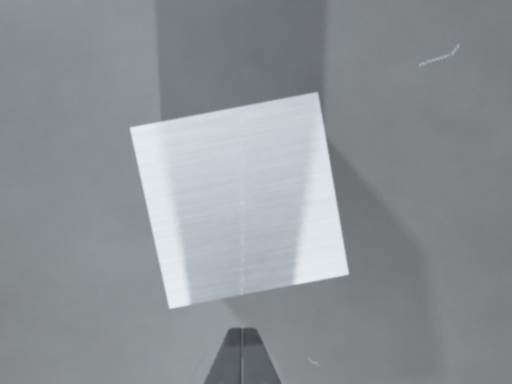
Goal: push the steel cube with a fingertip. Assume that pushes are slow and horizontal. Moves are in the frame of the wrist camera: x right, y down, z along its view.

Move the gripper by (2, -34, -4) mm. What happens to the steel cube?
It slides along with almost no turn.
